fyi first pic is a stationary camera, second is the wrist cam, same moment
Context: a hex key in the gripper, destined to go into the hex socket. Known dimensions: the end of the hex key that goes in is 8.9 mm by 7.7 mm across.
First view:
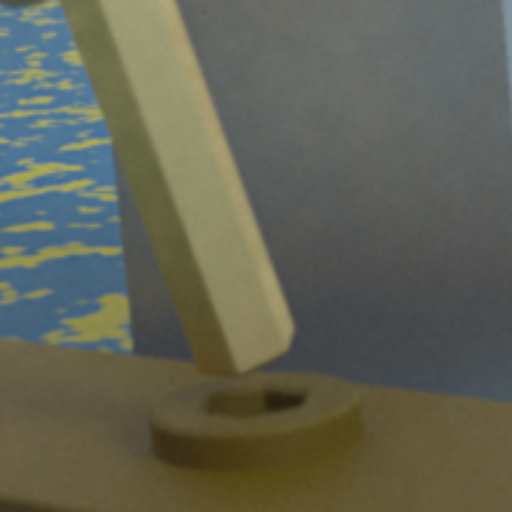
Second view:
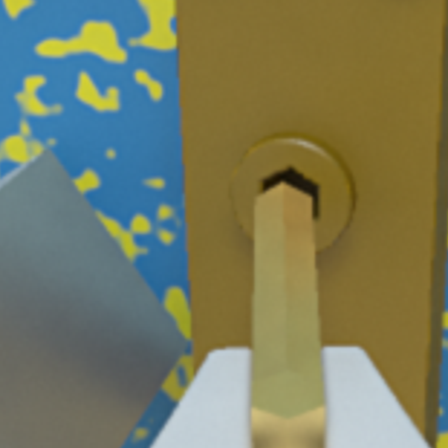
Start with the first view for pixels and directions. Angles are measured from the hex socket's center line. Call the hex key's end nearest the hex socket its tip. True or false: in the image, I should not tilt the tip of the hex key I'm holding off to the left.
False

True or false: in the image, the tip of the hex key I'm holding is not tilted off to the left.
True

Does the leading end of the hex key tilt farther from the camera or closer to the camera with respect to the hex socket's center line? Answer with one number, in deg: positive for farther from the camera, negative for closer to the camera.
+7

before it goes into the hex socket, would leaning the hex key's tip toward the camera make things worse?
no

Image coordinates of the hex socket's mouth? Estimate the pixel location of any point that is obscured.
(253, 400)

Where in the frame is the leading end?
(249, 356)

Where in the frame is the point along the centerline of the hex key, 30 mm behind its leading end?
(127, 27)

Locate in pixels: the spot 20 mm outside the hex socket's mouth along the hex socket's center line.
(230, 165)

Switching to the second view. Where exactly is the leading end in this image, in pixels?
(283, 209)

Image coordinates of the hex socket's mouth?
(289, 200)

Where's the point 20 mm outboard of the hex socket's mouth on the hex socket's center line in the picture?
(252, 257)

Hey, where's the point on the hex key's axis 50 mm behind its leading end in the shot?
(288, 427)

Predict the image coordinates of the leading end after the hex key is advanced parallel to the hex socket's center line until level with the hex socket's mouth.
(290, 199)

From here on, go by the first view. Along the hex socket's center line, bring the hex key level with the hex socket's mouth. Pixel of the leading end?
(253, 400)
